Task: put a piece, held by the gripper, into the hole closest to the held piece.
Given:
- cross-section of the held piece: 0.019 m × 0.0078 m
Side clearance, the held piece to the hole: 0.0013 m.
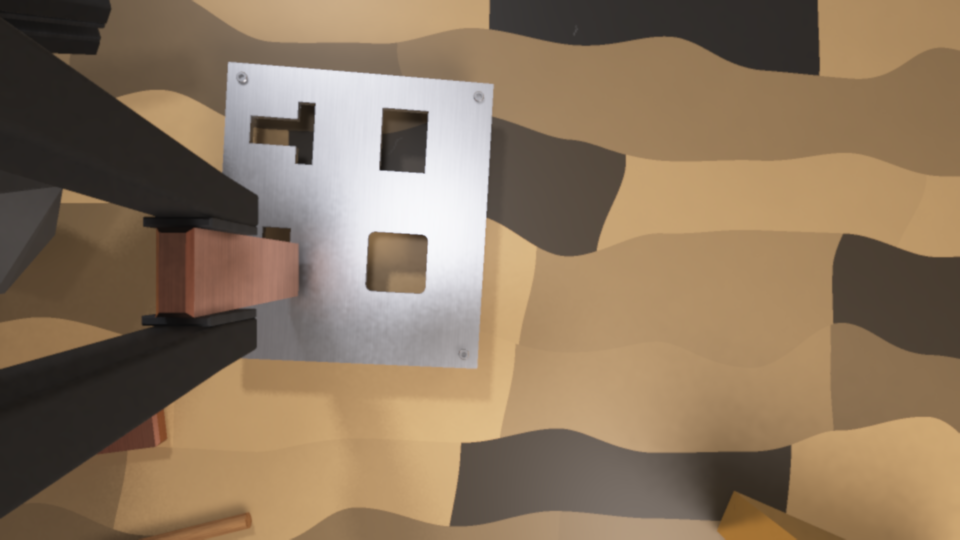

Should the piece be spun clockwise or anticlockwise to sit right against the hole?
clockwise
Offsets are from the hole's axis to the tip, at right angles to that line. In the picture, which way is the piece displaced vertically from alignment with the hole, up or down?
Down
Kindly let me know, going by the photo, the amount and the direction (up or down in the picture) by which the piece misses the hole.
Down, 5.1 mm
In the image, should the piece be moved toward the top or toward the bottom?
Top
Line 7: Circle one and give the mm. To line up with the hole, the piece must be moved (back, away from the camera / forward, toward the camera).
Back, away from the camera, 7.0 mm
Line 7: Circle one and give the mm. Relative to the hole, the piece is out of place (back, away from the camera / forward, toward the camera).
Forward, toward the camera, 7.0 mm
